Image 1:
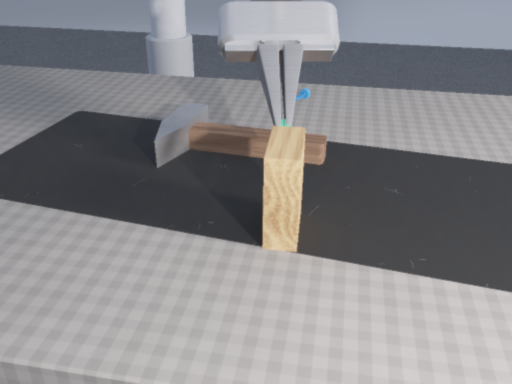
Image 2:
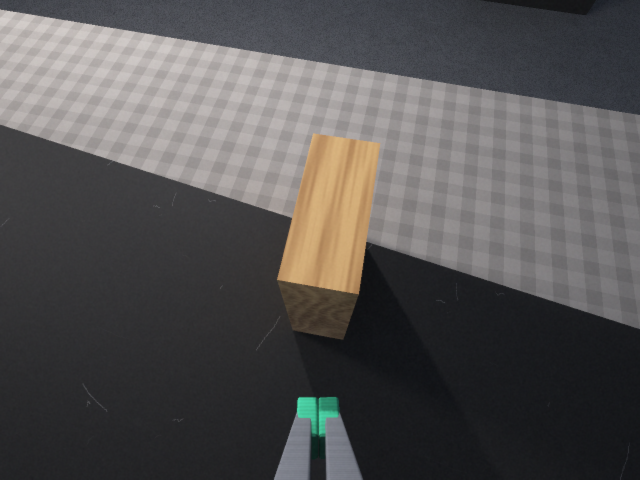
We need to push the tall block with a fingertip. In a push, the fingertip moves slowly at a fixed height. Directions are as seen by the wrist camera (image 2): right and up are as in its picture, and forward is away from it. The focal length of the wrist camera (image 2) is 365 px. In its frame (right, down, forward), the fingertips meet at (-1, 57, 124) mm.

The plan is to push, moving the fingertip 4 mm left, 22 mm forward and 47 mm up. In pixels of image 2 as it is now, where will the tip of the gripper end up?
(307, 265)

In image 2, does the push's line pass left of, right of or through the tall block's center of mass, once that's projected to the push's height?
Left of it

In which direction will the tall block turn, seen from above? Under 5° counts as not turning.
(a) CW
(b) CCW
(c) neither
a

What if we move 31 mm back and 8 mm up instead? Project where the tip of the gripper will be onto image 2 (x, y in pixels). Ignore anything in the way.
(317, 432)

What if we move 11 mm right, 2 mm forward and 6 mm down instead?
(349, 424)

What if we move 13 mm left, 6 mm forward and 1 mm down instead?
(280, 403)

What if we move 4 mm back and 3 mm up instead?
(318, 402)
